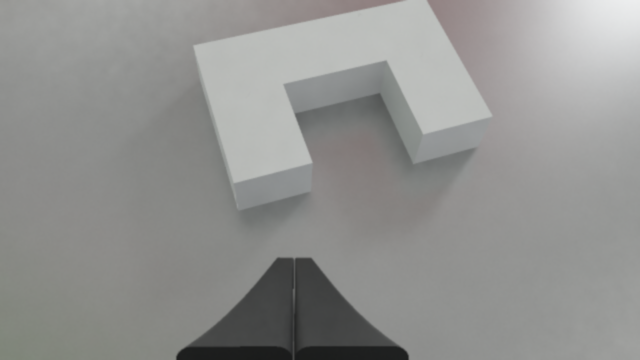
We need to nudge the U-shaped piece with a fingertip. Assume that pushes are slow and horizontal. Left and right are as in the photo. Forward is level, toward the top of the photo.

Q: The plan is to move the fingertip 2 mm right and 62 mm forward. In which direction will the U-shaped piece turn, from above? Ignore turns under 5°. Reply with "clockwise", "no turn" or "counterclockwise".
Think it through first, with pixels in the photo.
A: The push goes from (294, 272) to (304, 99).
In the photo, it goes mostly up.
The center of mass is at (333, 88). Projected to the push's height, it's at (334, 82).
The push's line passes left of the center of mass.
Pushing up, left of the center of mass, turns it clockwise.
Answer: clockwise

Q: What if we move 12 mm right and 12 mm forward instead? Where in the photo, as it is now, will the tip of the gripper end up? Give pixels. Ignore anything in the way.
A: (335, 236)
